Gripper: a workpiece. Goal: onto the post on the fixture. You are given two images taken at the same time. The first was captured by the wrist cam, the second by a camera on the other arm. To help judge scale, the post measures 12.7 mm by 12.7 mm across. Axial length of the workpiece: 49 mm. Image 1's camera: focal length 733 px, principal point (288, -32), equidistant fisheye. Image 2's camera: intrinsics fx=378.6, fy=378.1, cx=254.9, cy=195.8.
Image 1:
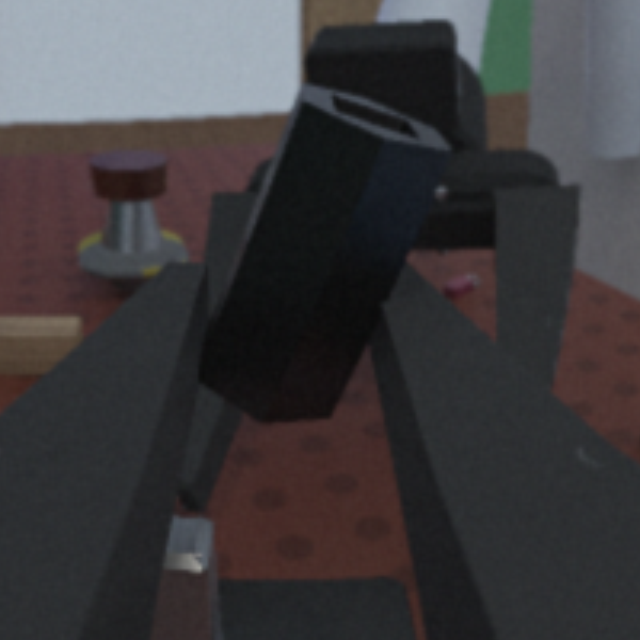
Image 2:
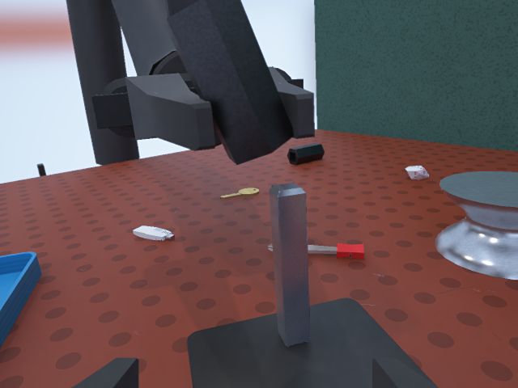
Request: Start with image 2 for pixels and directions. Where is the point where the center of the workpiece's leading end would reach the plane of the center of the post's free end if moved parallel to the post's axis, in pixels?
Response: (265, 203)

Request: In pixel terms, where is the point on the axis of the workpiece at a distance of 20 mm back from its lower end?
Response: (237, 94)

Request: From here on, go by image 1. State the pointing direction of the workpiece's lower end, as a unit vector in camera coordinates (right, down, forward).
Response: [-0.34, 0.94, 0.02]

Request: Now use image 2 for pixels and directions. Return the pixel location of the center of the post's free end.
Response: (286, 186)

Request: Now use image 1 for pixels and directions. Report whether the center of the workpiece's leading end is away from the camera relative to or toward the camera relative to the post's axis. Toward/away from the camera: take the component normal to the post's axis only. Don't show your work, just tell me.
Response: Away

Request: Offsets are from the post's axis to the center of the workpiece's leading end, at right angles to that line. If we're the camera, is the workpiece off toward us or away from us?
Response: away from us

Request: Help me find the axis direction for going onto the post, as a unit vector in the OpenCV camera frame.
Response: [0.00, 1.00, 0.00]

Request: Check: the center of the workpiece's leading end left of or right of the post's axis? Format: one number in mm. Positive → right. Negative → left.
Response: 16

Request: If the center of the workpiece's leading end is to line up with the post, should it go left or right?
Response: Left

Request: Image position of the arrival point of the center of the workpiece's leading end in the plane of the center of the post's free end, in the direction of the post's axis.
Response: (265, 473)

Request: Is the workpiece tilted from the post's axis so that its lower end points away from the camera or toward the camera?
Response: Away

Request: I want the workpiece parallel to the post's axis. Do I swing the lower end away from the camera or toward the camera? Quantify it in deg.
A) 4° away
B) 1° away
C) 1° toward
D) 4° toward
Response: D

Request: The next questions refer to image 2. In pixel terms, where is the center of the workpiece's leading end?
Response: (261, 147)

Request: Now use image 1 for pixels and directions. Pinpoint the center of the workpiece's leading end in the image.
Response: (263, 379)

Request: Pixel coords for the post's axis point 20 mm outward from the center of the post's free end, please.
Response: (160, 441)

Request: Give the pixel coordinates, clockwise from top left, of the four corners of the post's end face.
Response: (142, 511), (205, 515), (199, 558), (131, 552)

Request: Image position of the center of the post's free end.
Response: (169, 534)

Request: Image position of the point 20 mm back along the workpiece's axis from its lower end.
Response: (306, 281)

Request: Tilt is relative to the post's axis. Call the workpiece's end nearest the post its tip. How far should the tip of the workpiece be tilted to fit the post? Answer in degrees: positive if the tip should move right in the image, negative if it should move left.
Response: +20°

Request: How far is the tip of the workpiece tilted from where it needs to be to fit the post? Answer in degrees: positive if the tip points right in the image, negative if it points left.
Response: -20°

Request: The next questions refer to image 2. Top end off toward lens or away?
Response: toward
